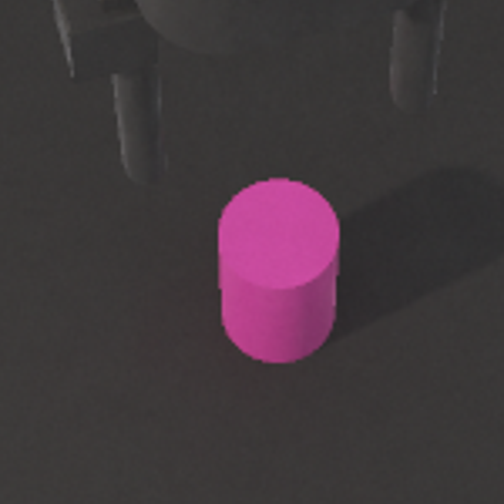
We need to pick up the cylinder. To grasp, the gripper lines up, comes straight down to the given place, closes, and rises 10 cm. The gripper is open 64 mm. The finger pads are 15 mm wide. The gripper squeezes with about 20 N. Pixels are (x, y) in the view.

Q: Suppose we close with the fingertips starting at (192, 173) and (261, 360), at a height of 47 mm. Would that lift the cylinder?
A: No
